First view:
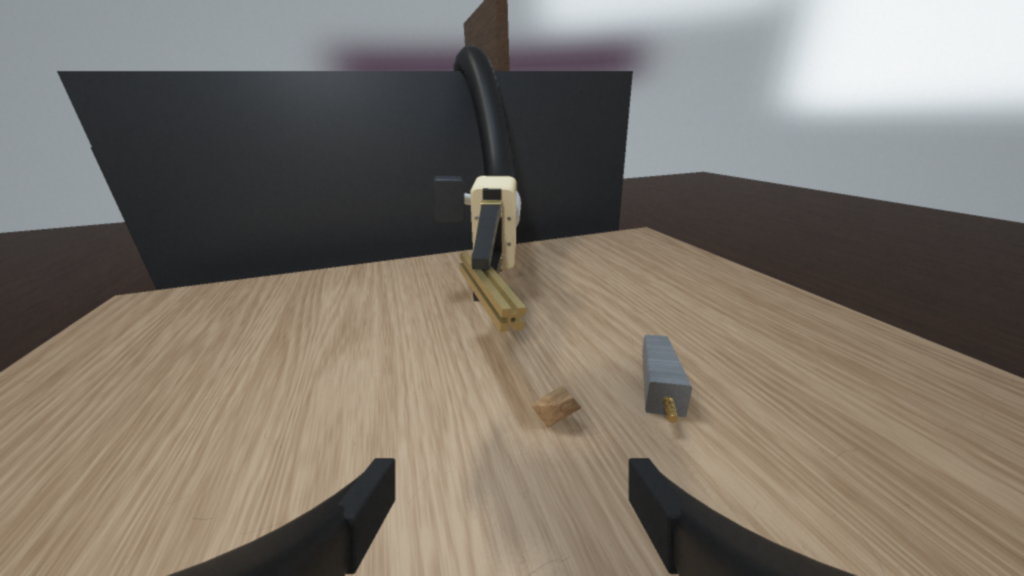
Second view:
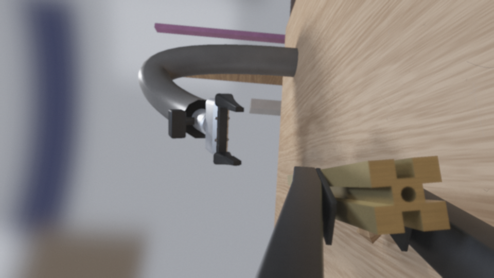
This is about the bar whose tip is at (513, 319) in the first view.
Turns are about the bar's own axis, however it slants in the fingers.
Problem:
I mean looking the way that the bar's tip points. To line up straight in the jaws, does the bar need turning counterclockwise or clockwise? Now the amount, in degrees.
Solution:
Clockwise, 8°
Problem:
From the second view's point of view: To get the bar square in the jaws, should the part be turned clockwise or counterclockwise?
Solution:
Clockwise
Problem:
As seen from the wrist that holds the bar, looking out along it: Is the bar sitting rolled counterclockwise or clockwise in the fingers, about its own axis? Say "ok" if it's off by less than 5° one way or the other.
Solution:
Counterclockwise
